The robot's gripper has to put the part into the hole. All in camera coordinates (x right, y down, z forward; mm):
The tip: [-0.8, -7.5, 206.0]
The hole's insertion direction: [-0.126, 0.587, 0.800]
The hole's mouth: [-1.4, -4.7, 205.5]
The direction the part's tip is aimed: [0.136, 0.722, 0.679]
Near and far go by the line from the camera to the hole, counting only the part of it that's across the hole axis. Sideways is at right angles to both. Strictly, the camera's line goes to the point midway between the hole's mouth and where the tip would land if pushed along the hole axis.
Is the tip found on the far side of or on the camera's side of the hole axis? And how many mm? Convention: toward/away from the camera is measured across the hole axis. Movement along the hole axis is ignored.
Far side, 3 mm
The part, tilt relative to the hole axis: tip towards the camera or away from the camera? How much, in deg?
Towards, 8°
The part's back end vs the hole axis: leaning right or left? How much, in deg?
Left, 16°
